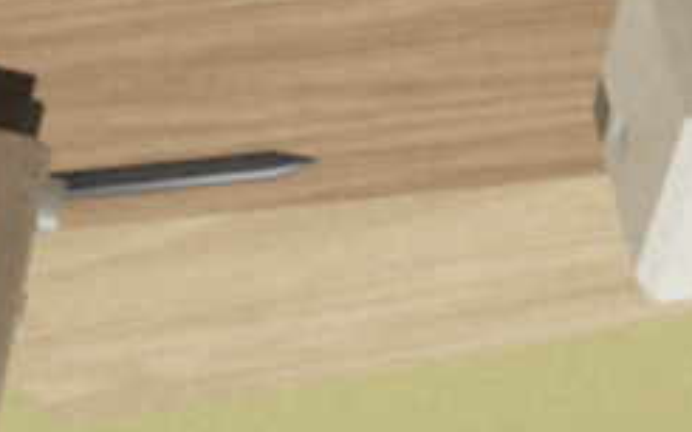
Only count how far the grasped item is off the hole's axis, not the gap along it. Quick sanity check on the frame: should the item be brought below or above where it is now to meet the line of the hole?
Above
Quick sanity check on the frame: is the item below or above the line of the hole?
Below
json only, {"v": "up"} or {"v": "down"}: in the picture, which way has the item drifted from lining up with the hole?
{"v": "down"}
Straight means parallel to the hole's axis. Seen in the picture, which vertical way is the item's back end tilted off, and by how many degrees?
Down, 3°
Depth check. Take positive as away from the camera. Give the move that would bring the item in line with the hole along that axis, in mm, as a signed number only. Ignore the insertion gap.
-2.2
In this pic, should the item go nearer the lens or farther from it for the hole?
Nearer
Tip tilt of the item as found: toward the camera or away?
As found, the tip is tilted 13° toward the camera.
